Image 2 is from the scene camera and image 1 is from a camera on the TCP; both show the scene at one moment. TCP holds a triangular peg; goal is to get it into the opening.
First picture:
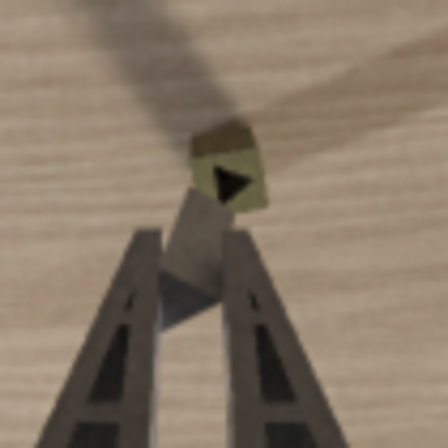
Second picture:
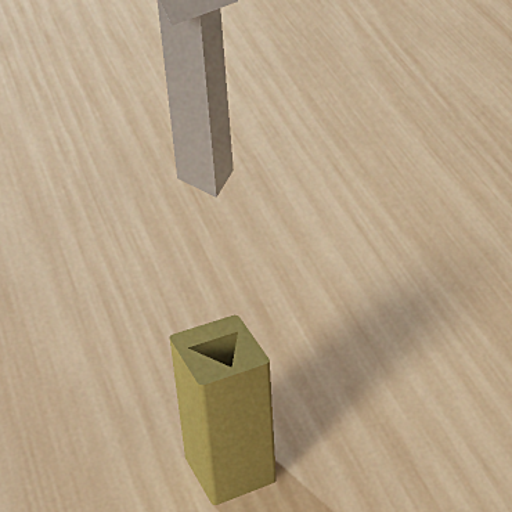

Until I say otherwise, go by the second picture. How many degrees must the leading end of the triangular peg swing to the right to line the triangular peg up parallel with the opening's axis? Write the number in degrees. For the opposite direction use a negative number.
0
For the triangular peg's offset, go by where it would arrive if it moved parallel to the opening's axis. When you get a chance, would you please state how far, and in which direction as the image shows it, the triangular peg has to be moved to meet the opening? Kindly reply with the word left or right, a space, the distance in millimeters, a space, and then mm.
left 1 mm
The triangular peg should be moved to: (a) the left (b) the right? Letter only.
a
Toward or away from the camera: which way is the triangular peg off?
Away from the camera
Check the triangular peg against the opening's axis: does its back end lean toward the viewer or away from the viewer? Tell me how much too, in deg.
away, 4°
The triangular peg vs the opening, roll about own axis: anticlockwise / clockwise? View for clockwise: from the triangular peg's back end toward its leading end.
clockwise
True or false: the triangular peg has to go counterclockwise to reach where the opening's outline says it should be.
True.
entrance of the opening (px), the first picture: (229, 184)
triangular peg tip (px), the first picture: (204, 211)
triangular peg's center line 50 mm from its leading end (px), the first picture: (183, 284)
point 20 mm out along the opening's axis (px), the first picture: (232, 203)
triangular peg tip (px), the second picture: (209, 181)
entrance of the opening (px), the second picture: (219, 348)
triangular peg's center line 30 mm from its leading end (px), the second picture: (194, 27)
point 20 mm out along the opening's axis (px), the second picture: (211, 270)
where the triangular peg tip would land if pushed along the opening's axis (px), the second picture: (222, 327)
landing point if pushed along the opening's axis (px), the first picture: (202, 175)
